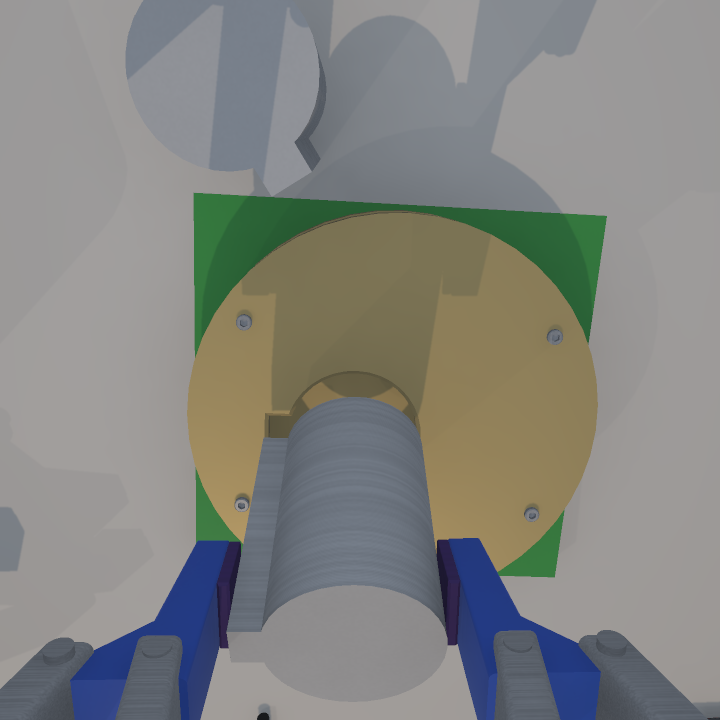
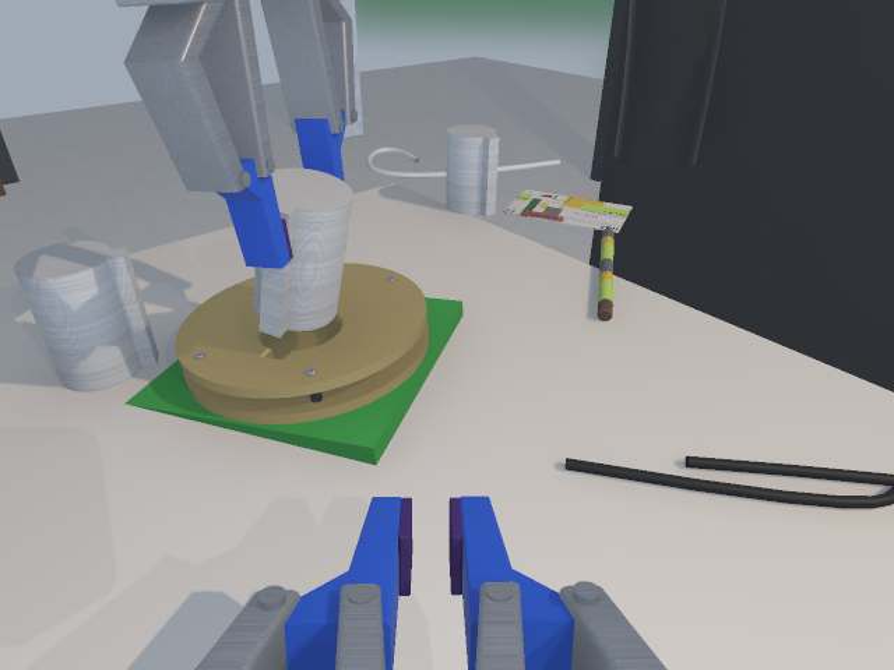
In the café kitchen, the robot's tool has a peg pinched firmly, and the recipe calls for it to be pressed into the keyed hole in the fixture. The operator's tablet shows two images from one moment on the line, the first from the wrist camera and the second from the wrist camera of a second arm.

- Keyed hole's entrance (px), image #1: [353, 436]
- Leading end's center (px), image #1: [354, 452]
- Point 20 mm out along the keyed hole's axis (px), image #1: [354, 465]
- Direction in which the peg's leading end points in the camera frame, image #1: [-0.01, -0.52, 0.85]
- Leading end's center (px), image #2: [296, 305]
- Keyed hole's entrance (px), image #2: [300, 328]
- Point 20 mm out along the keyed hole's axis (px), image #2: [292, 288]
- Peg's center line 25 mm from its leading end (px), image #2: [300, 257]
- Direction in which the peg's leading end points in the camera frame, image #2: [-0.22, 0.78, 0.58]
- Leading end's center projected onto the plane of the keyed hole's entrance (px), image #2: [301, 328]
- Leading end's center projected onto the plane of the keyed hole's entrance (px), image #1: [353, 435]
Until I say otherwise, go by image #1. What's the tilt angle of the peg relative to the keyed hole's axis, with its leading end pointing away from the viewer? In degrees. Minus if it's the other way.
-17.1
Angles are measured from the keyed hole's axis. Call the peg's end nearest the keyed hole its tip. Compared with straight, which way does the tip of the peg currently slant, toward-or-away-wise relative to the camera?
Toward the camera
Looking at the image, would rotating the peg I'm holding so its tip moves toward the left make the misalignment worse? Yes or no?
No
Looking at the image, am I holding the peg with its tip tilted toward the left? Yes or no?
No
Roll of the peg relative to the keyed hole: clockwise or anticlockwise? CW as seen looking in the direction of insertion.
Anticlockwise
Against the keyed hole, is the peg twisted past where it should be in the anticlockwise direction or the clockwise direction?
anticlockwise
